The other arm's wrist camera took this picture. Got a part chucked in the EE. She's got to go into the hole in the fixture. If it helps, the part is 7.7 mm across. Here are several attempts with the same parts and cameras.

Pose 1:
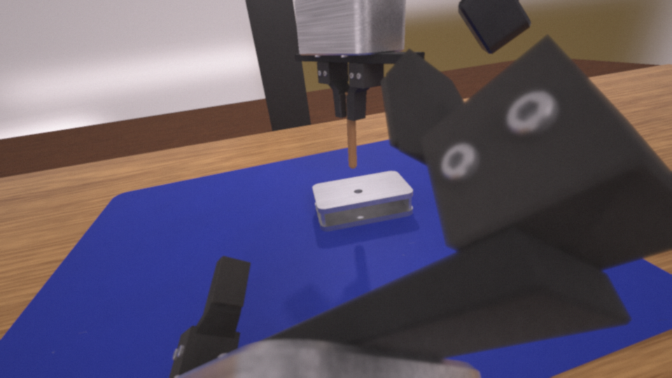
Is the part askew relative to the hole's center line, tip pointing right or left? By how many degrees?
3° left

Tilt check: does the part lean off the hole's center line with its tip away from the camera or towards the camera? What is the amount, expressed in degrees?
2° towards

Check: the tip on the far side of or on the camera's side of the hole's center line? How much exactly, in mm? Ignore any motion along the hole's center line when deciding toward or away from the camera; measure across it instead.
1 mm to the camera's side

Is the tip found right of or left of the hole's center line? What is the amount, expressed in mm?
3 mm left

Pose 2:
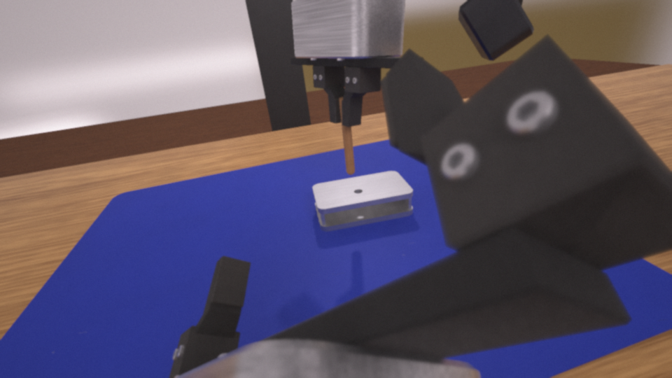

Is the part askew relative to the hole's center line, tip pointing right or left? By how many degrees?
0°

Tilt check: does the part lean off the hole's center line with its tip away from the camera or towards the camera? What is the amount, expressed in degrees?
0°

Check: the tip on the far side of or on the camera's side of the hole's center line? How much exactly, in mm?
10 mm to the camera's side

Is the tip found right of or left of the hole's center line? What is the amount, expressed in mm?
5 mm left

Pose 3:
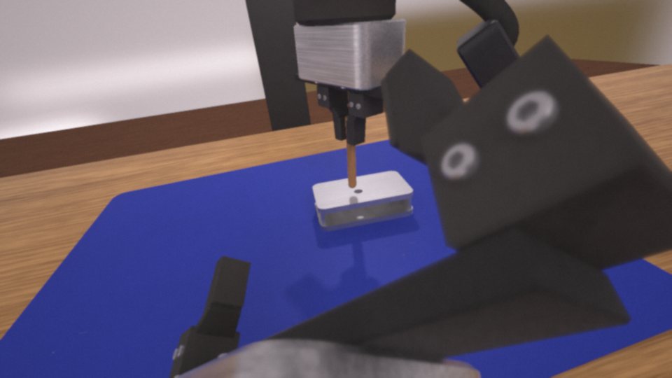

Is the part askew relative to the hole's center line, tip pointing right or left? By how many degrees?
3° left

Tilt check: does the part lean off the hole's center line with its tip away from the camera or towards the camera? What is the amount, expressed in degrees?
1° away

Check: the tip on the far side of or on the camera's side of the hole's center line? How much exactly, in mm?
4 mm to the camera's side

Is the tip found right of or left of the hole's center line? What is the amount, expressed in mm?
5 mm left

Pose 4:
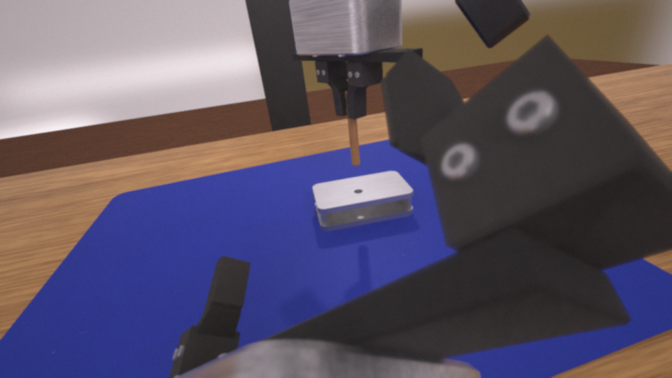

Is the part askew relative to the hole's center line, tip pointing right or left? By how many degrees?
0°

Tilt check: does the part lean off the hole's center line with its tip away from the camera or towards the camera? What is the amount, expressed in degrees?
0°

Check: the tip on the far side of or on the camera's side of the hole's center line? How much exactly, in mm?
0 mm

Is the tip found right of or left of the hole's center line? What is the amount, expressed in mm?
0 mm

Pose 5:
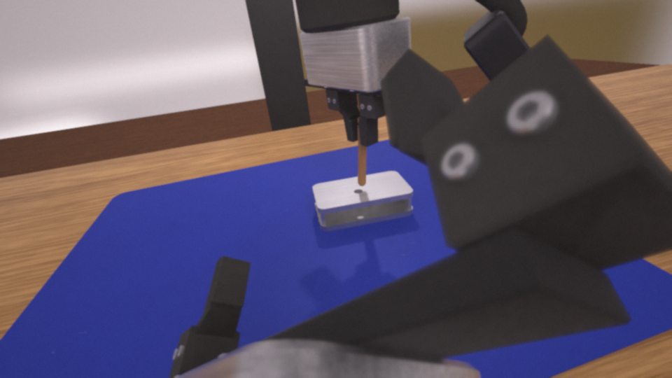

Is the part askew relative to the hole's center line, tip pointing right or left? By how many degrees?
4° left

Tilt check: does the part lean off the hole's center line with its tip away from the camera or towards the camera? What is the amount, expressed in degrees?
6° away

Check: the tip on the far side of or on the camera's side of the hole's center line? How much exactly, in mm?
3 mm to the far side

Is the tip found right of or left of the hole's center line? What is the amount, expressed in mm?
4 mm right

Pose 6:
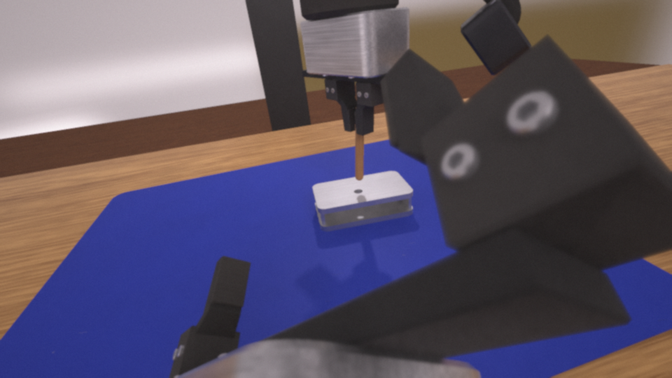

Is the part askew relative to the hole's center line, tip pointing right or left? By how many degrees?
5° left

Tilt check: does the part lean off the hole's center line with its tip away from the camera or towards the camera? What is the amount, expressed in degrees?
4° towards

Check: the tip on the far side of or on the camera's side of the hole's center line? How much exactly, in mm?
1 mm to the far side

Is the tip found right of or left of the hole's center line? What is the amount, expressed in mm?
2 mm right
